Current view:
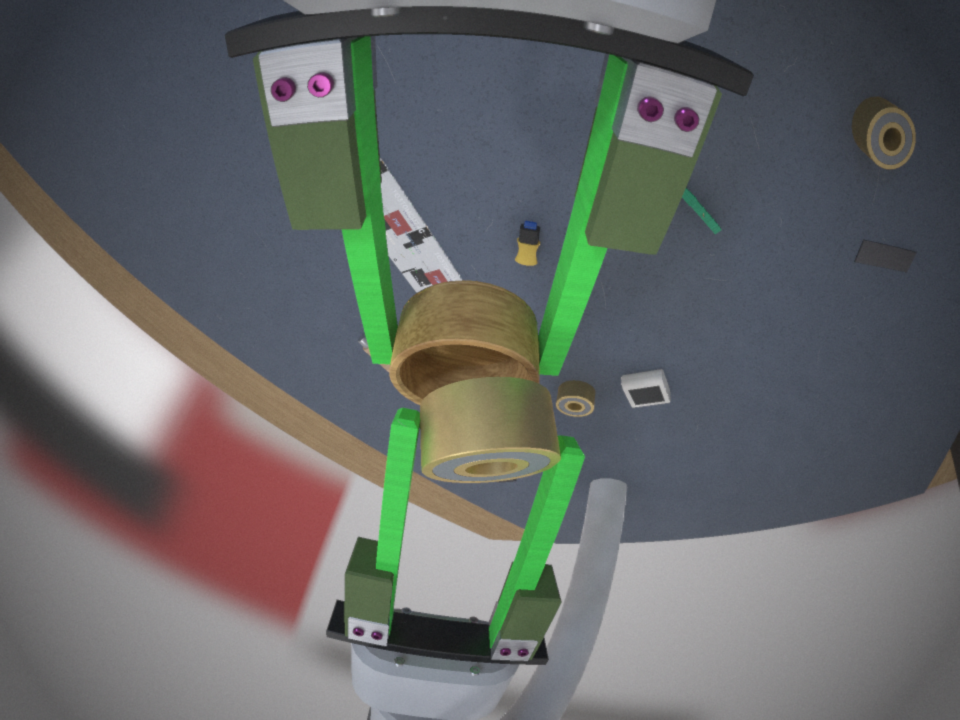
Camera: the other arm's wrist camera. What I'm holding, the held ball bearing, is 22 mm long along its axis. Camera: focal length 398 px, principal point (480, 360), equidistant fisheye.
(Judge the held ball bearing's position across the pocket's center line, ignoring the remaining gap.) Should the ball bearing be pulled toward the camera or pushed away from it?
pulled

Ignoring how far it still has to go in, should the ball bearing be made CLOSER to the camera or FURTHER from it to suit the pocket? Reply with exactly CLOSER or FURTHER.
CLOSER

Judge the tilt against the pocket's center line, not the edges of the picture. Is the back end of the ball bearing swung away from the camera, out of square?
Yes

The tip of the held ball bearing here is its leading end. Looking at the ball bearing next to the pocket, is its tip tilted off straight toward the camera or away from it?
Its tip is tilted off toward the camera.

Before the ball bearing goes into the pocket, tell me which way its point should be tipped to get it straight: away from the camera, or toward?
Away

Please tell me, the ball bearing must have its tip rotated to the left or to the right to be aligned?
To the right.

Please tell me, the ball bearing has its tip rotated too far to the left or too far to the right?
Too far to the left.

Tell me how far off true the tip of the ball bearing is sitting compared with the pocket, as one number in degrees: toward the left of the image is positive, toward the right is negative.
7.5°

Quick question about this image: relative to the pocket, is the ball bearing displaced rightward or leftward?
It's displaced rightward.

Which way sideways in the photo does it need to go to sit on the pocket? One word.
left
